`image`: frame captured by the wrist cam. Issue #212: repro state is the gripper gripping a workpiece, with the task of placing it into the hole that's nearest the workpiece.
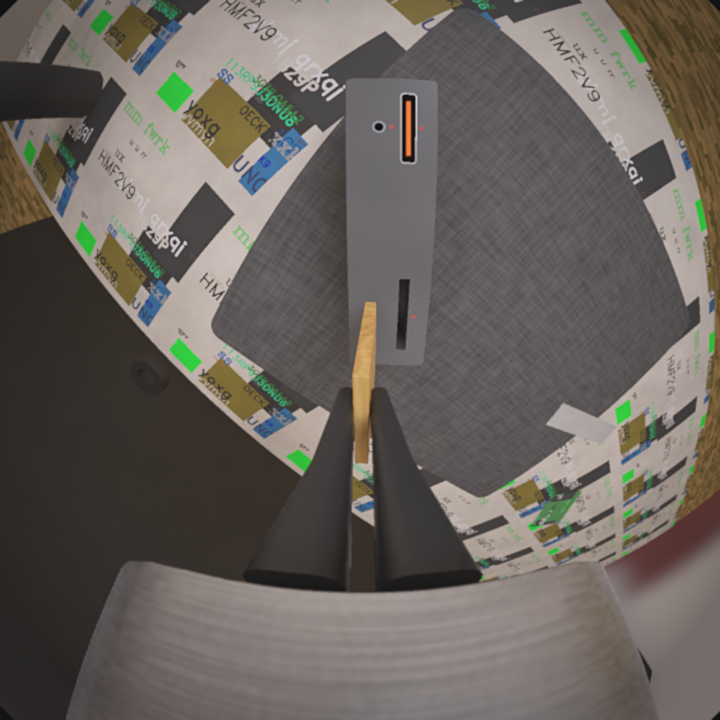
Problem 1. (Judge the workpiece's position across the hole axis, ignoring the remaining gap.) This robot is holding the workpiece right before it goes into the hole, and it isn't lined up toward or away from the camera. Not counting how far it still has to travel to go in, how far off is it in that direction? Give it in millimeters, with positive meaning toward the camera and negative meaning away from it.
-8 mm

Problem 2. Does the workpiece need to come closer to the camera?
Yes.

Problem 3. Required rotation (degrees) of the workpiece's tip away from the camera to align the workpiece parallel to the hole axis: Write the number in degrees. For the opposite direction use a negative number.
0.0

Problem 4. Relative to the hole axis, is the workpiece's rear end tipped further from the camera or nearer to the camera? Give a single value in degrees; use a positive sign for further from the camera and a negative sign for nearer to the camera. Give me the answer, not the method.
0.0
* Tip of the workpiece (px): (370, 339)
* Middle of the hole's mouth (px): (402, 316)
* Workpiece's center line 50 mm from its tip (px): (363, 404)
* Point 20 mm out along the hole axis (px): (404, 333)
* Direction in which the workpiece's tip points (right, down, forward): [0.07, -0.52, 0.85]
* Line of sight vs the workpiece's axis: 27.5°
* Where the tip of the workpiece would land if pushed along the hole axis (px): (371, 329)
